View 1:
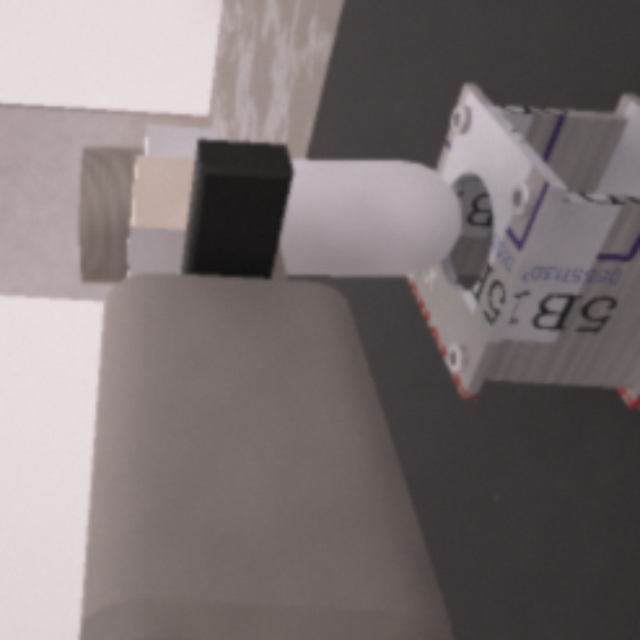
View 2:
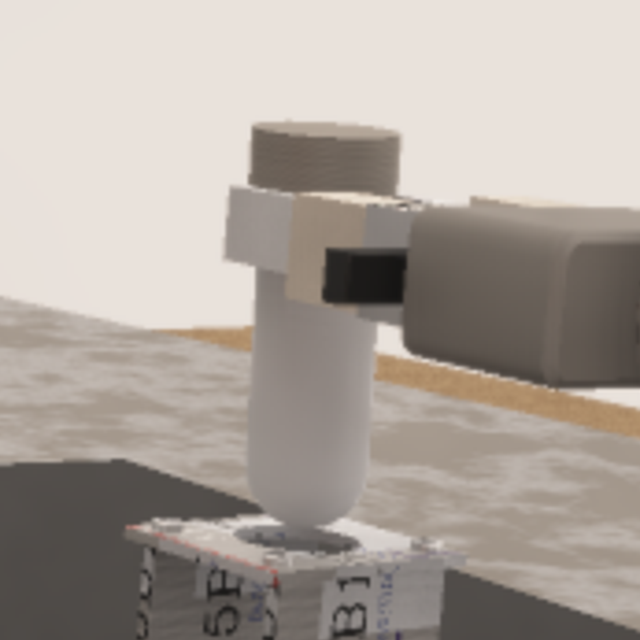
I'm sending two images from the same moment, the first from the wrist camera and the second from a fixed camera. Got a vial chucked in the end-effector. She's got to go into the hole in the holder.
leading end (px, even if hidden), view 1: [455, 219]
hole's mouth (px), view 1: [463, 232]
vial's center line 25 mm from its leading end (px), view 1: [330, 217]
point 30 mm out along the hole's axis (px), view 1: [315, 223]
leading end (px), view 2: [303, 526]
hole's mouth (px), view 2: [297, 538]
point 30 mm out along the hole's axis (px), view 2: [312, 379]
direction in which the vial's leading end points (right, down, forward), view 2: [-0.06, 0.99, 0.11]
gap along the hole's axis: 2 mm
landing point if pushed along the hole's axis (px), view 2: [302, 536]
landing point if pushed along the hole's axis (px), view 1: [465, 220]

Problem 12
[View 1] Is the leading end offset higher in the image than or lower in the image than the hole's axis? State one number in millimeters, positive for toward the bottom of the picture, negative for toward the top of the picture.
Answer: -2

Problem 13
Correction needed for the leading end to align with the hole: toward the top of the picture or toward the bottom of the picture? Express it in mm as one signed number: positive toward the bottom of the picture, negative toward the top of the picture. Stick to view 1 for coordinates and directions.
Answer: 2

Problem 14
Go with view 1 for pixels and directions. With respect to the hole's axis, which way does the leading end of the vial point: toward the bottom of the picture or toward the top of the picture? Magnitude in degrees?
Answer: 3° up

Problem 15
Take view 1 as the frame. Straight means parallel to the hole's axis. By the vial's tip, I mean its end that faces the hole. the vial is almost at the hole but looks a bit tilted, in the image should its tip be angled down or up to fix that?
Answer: its tip should be angled down.
